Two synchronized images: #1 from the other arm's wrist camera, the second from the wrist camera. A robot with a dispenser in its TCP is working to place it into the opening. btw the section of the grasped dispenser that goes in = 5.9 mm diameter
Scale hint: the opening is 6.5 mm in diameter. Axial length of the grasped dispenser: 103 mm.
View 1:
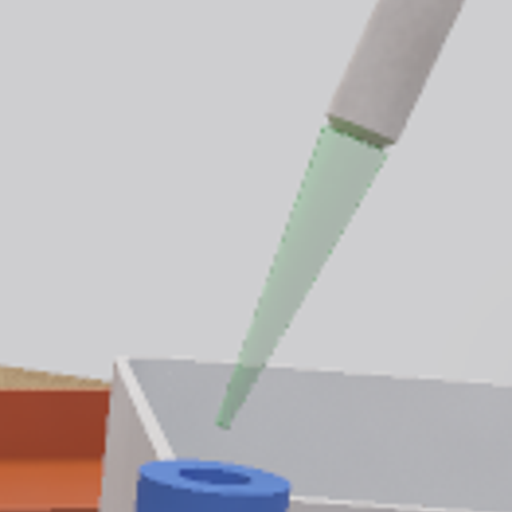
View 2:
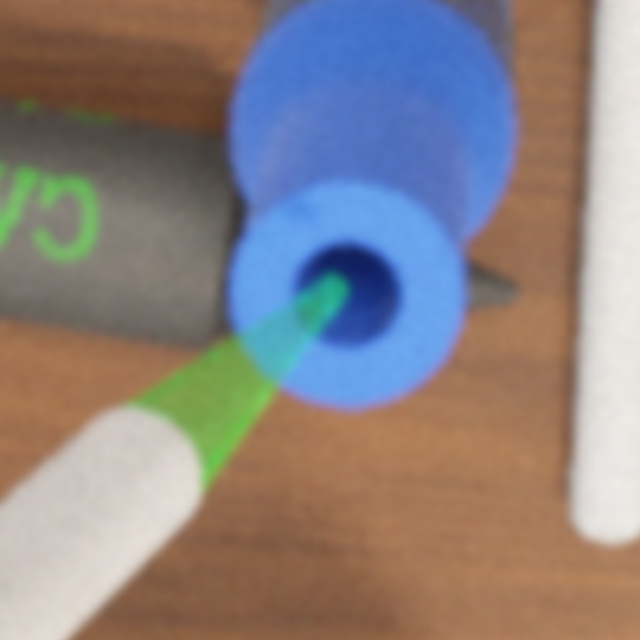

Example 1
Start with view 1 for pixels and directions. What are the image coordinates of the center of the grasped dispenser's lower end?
[221, 426]

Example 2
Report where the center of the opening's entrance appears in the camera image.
[214, 476]

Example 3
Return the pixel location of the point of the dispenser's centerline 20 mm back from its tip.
[320, 214]

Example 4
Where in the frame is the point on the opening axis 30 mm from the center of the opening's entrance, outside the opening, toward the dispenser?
[252, 136]

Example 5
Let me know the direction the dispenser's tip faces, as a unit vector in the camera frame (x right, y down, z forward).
[-0.38, 0.90, 0.22]

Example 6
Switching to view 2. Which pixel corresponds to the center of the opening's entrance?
[347, 295]

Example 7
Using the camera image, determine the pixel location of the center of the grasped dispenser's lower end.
[335, 287]

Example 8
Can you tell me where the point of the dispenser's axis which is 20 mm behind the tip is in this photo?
[200, 413]

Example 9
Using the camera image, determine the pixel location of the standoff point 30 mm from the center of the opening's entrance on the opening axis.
[321, 456]

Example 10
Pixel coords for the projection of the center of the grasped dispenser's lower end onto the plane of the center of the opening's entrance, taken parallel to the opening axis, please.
[339, 264]

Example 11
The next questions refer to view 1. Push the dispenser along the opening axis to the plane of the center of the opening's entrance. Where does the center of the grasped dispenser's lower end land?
[215, 481]

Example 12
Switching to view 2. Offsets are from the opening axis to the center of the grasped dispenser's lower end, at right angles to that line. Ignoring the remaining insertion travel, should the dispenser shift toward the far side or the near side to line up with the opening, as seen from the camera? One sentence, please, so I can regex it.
It should shift toward the far side.

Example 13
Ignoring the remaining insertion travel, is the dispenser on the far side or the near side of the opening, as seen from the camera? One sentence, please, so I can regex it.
It is on the near side.

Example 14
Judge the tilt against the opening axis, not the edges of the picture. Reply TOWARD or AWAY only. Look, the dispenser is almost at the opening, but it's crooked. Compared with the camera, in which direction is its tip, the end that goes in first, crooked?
TOWARD

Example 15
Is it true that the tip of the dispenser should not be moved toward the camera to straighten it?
Yes

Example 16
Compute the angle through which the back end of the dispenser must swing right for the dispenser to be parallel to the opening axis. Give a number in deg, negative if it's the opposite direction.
17

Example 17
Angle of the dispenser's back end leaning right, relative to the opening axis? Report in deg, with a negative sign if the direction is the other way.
-17

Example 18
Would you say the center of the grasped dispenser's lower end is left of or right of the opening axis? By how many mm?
0.7 mm left
